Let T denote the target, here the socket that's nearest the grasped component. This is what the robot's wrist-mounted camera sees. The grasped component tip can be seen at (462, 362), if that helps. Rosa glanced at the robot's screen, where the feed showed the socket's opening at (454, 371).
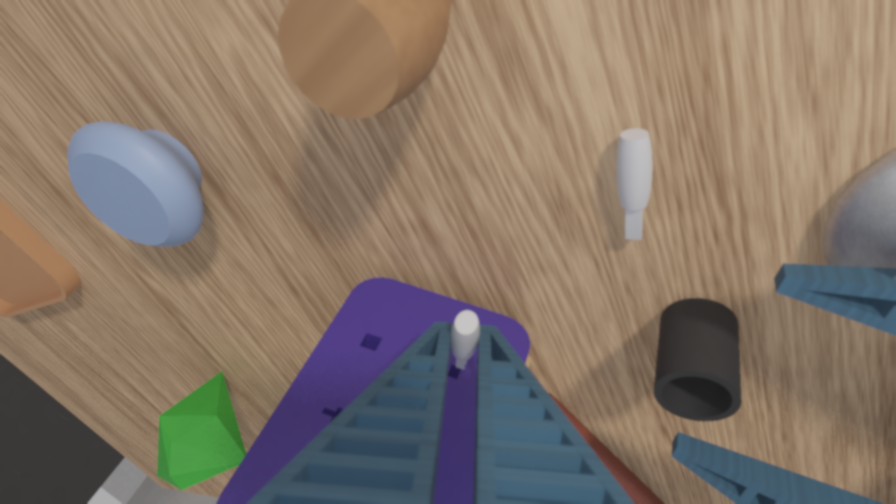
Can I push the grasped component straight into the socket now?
No. Tilt the grasped component's tail end 16.8° to the far side, pivoting on its tip. Move the grasped component 1.8 mm left. Then guide it straight in.
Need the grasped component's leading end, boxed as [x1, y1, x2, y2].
[455, 354, 468, 369]
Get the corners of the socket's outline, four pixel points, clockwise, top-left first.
(452, 363), (461, 366), (456, 378), (447, 375)
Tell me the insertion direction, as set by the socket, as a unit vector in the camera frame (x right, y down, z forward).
[-0.09, 0.71, 0.70]
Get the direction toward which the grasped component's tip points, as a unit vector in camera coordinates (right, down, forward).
[-0.01, 0.48, 0.87]
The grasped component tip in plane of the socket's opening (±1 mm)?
no
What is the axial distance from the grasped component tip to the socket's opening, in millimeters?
5.6 mm
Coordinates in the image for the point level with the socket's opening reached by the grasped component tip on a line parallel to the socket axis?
(460, 372)
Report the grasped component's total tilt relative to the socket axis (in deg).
16.9°
